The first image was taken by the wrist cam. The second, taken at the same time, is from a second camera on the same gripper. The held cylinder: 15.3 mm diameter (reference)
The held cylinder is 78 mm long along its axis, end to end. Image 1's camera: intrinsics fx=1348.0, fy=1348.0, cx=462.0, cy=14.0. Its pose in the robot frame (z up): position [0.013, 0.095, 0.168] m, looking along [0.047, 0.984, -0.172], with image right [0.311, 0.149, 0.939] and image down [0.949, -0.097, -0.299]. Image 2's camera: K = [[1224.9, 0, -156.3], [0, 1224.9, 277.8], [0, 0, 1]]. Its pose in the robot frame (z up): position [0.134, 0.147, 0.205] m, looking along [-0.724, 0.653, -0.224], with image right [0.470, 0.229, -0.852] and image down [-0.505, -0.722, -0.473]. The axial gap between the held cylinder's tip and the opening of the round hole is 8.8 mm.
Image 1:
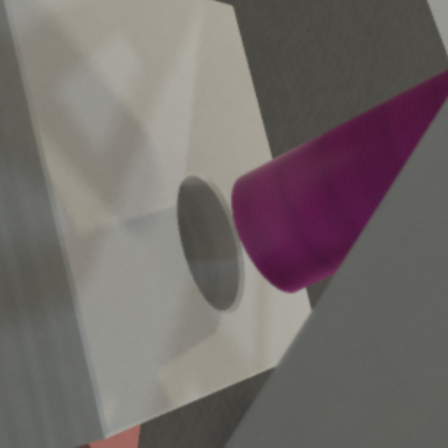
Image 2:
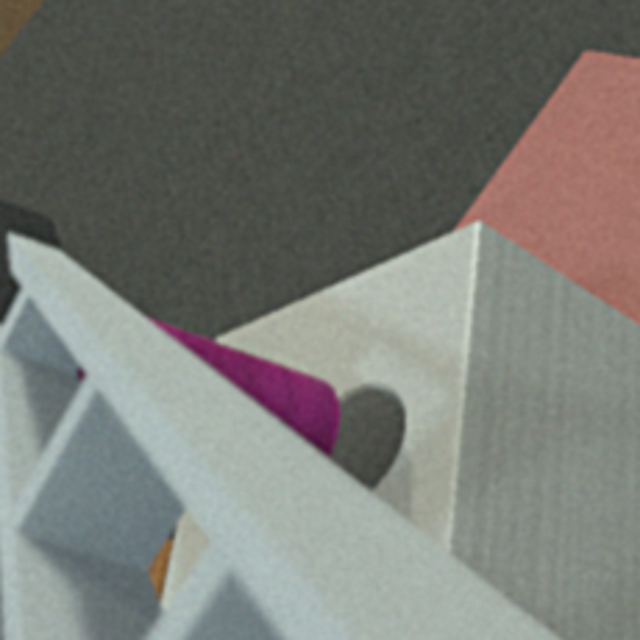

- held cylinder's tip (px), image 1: (270, 232)
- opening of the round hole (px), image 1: (212, 241)
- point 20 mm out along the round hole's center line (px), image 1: (362, 196)
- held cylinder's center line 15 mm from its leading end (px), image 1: (375, 180)
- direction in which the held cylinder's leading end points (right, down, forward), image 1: [-0.85, 0.45, 0.26]
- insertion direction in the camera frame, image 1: [-0.94, 0.30, 0.17]
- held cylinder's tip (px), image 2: (302, 435)
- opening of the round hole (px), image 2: (351, 444)
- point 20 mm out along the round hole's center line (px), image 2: (232, 374)
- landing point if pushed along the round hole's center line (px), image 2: (355, 465)
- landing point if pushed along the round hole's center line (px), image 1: (203, 252)
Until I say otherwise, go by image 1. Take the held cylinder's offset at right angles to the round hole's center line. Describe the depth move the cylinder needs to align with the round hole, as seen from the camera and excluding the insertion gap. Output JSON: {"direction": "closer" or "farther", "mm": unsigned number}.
{"direction": "farther", "mm": 3.5}
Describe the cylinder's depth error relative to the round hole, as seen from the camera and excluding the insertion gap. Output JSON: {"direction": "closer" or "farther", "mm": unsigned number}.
{"direction": "closer", "mm": 3.5}
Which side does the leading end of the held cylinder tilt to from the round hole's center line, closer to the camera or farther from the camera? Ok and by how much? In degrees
farther, 6.3 deg
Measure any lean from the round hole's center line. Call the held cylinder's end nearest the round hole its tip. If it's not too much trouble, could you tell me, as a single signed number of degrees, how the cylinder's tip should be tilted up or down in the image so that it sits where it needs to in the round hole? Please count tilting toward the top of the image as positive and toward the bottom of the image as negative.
+9.1°
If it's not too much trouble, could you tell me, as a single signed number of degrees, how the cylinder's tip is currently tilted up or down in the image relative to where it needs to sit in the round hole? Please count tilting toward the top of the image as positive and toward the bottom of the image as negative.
-9.1°
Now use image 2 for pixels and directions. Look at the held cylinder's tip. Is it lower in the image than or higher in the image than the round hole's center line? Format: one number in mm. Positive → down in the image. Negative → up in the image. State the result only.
+2.2
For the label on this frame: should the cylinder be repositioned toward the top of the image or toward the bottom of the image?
Top
